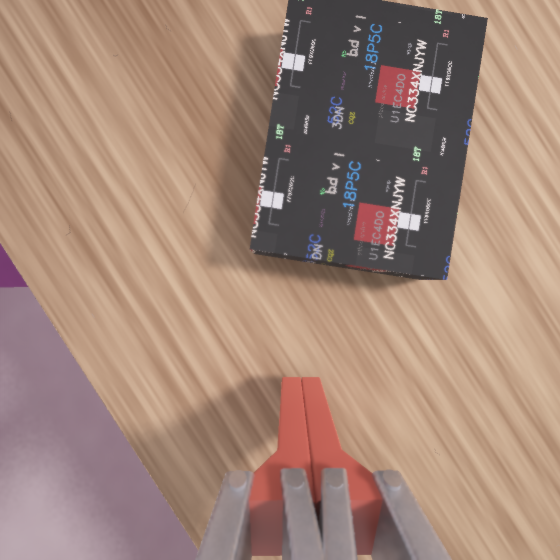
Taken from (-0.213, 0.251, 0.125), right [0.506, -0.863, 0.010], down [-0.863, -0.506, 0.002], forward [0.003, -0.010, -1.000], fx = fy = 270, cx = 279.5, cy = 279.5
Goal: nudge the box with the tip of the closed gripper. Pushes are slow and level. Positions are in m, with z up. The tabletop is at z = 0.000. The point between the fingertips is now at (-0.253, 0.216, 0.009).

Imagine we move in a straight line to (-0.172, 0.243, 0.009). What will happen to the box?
It slides along with almost no turn.

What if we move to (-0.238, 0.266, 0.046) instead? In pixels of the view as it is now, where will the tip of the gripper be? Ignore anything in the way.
(187, 325)

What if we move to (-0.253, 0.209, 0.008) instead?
(314, 406)
